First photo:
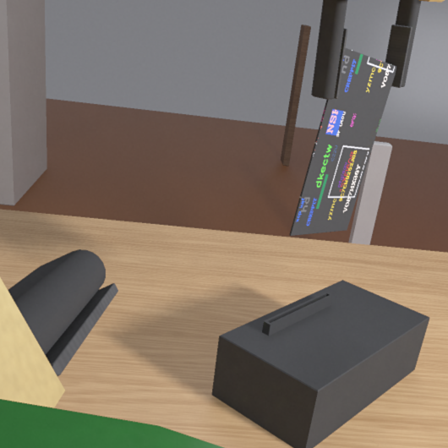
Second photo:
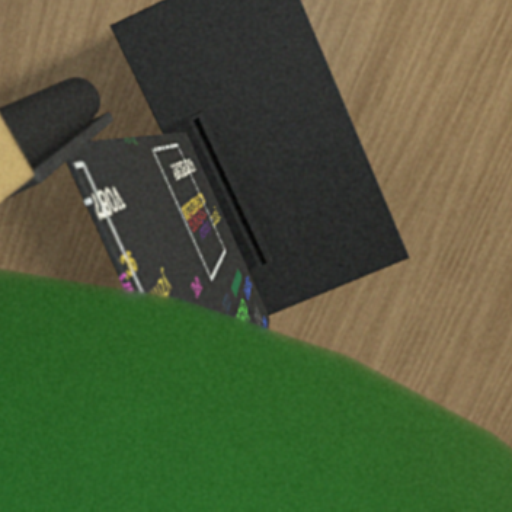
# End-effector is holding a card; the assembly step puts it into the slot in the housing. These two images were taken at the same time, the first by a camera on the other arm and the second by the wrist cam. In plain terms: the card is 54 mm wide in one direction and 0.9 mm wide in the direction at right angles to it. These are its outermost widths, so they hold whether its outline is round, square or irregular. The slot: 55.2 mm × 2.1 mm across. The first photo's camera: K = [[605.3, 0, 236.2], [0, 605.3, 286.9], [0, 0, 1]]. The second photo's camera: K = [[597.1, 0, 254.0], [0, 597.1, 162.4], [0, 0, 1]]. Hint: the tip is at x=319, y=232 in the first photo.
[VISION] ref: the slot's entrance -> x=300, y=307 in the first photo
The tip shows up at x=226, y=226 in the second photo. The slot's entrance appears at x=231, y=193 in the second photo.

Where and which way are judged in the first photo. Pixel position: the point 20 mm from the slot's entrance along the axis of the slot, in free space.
x=306, y=273
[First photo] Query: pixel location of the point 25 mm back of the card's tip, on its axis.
x=333, y=185
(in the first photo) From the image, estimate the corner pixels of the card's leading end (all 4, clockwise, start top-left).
x=290, y=235, x=344, y=230, x=345, y=230, x=292, y=235
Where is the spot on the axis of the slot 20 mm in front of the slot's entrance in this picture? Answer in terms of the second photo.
x=227, y=210
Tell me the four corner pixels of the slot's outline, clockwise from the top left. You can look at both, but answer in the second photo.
x=193, y=120, x=198, y=118, x=267, y=262, x=261, y=264
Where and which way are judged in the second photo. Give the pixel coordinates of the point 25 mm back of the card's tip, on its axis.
x=215, y=245
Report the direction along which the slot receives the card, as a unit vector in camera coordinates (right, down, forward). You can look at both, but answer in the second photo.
[0.02, -0.21, 0.98]
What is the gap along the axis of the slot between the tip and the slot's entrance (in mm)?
43.6
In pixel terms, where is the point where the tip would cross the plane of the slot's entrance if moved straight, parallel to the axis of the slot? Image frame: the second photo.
x=234, y=186
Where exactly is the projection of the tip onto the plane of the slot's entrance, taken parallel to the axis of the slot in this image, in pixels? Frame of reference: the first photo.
x=305, y=308
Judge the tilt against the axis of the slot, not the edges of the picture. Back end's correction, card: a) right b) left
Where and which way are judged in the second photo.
a
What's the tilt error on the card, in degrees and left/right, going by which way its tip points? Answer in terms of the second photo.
2° right
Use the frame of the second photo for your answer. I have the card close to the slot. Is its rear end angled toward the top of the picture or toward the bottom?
Top
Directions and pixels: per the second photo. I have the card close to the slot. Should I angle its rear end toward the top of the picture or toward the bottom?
Bottom
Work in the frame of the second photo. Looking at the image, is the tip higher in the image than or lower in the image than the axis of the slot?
Higher
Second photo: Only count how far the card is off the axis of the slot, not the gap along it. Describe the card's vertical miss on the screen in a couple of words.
Too far up
